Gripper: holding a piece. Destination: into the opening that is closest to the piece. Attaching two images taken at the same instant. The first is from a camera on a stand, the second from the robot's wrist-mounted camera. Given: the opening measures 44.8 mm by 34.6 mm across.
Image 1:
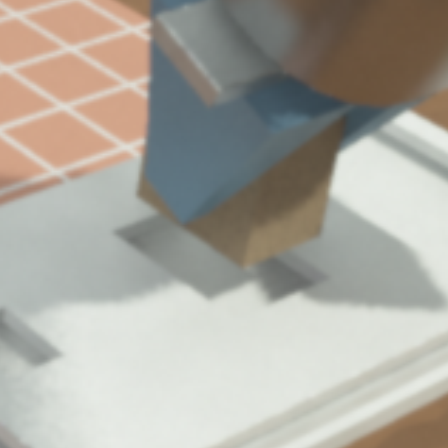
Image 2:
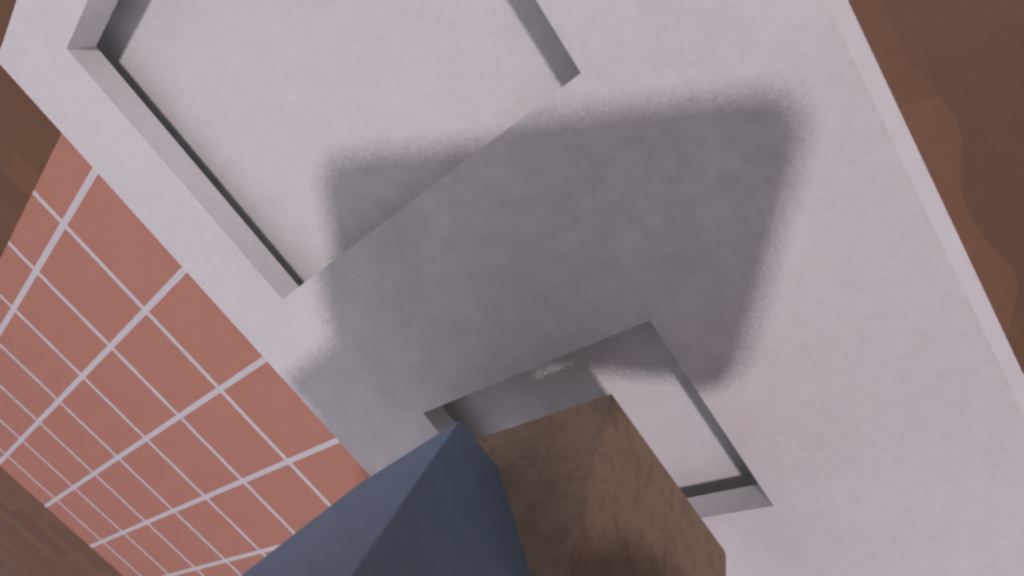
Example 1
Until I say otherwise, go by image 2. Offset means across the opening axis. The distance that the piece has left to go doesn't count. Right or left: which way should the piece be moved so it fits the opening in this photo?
right
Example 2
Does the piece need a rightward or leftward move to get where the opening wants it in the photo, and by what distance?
Rightward, 2.2 mm
